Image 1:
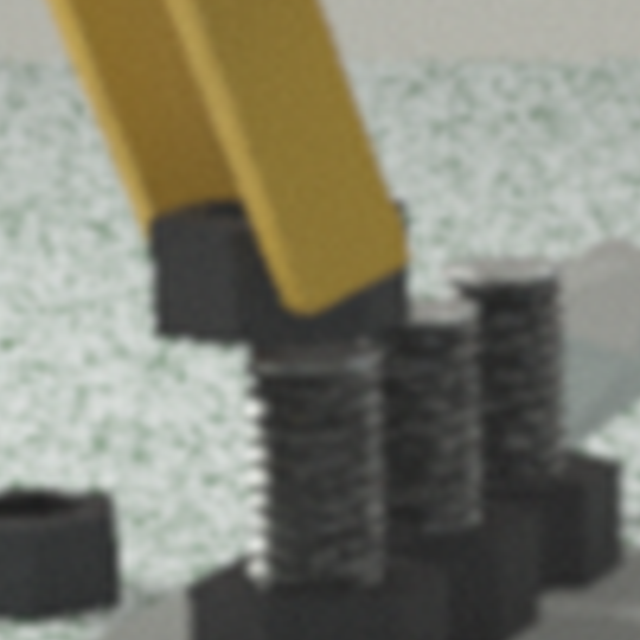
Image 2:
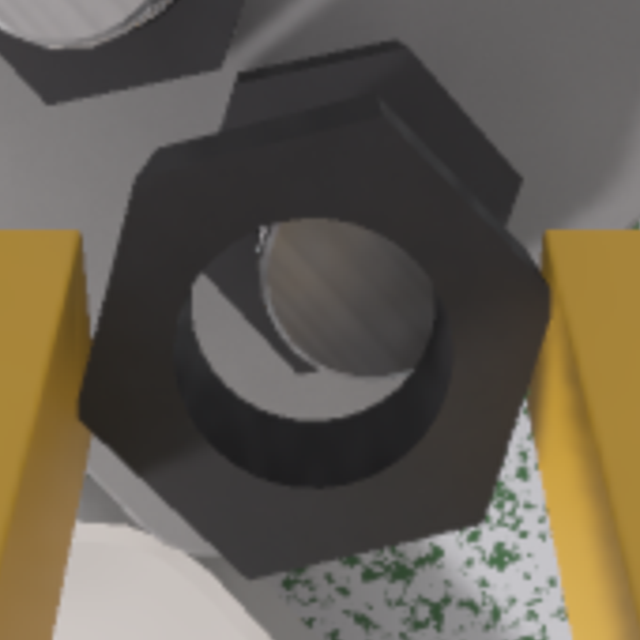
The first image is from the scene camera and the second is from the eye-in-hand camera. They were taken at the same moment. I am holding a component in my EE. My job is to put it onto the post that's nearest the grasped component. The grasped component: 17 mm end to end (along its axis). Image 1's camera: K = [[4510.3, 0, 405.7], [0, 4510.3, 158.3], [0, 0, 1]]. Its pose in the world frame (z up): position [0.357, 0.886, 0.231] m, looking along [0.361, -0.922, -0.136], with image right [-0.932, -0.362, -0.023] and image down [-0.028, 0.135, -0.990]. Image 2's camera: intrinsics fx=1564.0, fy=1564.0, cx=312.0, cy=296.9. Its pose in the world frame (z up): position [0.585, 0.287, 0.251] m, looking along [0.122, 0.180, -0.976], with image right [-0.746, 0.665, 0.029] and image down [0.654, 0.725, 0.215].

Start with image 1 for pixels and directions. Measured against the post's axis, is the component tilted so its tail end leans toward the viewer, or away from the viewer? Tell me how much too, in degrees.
1° away
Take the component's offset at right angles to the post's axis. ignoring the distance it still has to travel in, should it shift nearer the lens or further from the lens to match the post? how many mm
nearer the lens, 3.9 mm
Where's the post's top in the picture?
[311, 352]
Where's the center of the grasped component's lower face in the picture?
[283, 328]
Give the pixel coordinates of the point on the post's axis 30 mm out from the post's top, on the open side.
[306, 139]
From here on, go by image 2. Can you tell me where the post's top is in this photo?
[372, 275]
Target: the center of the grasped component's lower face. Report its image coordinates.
[313, 303]
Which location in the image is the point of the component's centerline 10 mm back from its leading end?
[313, 332]
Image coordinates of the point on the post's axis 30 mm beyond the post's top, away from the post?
[402, 365]
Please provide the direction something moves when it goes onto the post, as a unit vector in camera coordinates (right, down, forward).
[-0.03, -0.21, 0.98]
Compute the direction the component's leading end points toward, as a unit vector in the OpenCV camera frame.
[0.00, -0.23, 0.97]
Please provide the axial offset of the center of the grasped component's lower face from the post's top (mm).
2.8
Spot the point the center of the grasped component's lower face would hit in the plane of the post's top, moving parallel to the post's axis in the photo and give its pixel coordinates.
[312, 296]
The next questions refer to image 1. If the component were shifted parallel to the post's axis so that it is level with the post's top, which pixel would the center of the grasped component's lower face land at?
[284, 348]
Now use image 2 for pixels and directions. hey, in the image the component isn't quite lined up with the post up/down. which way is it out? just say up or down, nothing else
down
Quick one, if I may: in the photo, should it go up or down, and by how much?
Up, 1.8 mm
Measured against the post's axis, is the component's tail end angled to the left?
yes
